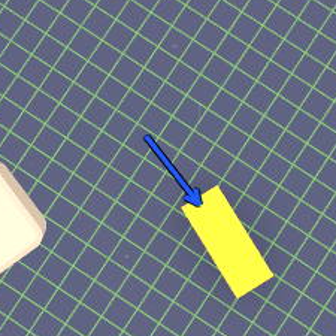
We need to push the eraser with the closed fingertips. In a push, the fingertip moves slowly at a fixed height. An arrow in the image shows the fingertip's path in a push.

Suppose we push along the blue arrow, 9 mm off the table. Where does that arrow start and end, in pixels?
From (147, 137) to (198, 203)

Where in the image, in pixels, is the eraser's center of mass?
(226, 241)

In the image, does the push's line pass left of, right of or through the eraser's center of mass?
Through it

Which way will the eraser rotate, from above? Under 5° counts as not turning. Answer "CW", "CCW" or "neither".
neither
